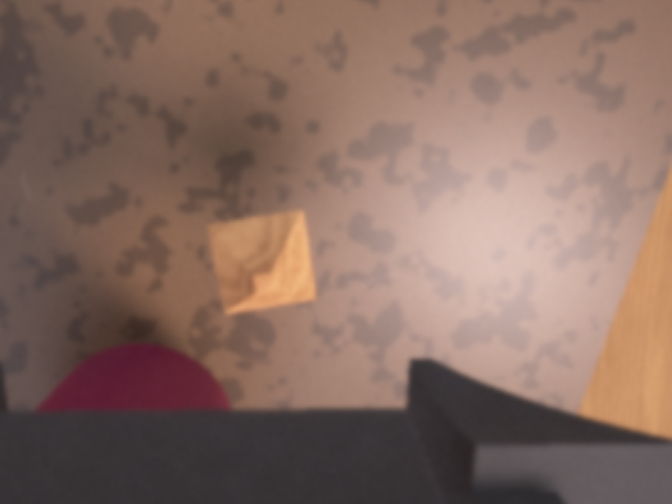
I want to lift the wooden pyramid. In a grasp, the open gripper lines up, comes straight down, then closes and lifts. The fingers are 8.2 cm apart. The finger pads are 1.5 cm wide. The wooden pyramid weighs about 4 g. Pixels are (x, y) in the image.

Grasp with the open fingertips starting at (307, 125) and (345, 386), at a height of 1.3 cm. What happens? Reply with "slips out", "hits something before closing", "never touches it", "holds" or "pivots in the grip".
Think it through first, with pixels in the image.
Way in: clear.
Between the pads: nothing. They close 0.6 cm to the side of it.
Answer: never touches it
